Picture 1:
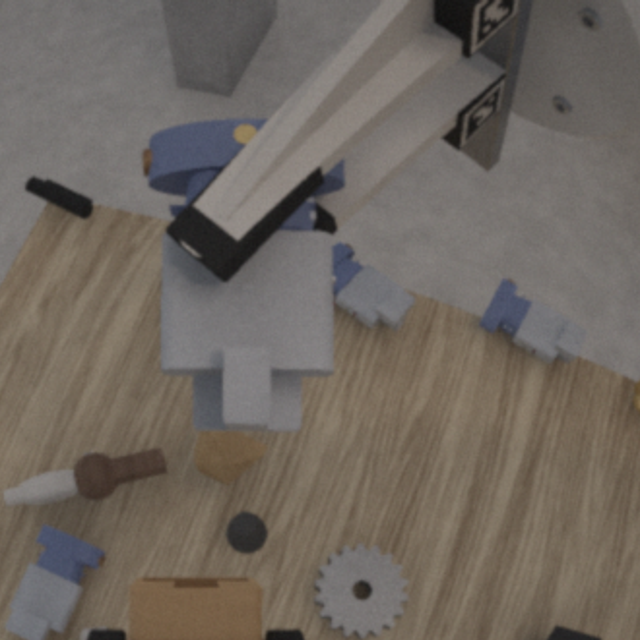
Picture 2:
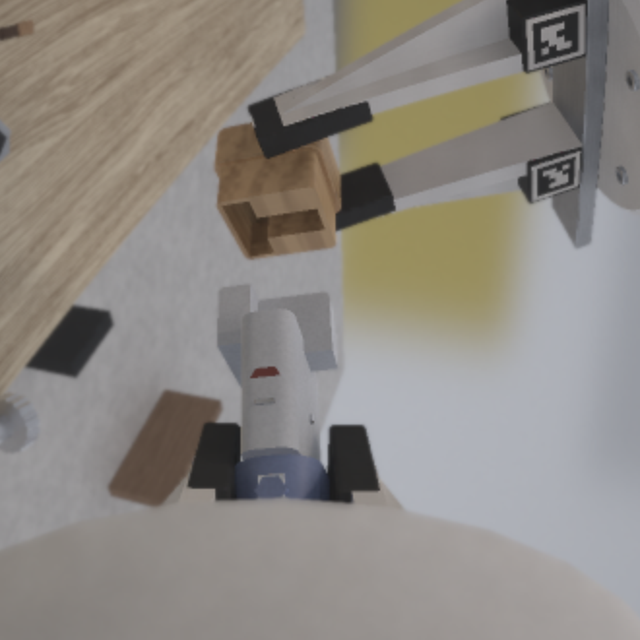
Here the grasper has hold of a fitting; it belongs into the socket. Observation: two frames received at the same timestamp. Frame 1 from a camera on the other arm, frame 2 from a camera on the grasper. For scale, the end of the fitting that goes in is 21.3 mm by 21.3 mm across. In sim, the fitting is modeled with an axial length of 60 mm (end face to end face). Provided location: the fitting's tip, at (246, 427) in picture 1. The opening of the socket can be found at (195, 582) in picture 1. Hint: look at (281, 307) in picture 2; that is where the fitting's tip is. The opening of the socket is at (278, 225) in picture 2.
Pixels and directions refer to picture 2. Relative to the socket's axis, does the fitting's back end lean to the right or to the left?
right
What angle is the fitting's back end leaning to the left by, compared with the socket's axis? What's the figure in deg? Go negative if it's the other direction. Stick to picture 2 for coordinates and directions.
-3
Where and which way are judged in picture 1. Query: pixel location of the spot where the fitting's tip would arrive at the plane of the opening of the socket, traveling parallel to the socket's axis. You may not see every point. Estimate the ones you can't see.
(246, 584)
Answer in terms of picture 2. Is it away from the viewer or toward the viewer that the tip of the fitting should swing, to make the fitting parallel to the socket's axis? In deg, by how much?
toward, 1°
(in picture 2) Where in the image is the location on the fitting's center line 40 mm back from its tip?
(285, 491)
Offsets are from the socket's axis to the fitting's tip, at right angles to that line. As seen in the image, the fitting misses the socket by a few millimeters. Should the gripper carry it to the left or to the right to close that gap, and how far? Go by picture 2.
To the left, 1.3 mm
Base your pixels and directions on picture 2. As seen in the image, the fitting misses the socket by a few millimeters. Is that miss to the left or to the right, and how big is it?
To the right, 1.3 mm
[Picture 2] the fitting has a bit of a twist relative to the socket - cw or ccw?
cw
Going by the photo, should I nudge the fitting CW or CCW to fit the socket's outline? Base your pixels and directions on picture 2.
Nudge it 4° CCW.
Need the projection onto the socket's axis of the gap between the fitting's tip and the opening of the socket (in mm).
29.7 mm
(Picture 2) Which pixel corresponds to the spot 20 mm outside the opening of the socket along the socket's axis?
(275, 295)
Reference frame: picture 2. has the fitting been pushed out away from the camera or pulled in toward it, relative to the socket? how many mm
pulled in toward the camera, 10.5 mm
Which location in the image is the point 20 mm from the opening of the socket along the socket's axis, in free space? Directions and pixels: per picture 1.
(195, 479)
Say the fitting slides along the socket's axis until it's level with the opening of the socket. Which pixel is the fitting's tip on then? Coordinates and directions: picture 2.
(284, 198)
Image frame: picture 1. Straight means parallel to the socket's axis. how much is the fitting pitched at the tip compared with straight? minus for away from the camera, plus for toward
-3°
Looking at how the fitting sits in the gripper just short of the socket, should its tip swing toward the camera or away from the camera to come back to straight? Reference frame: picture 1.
Its tip should swing 3° toward the camera.
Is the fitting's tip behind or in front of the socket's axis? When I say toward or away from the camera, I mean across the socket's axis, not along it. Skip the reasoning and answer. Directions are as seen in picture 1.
in front
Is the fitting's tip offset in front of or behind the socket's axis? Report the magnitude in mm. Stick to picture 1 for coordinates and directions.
in front, 4.0 mm
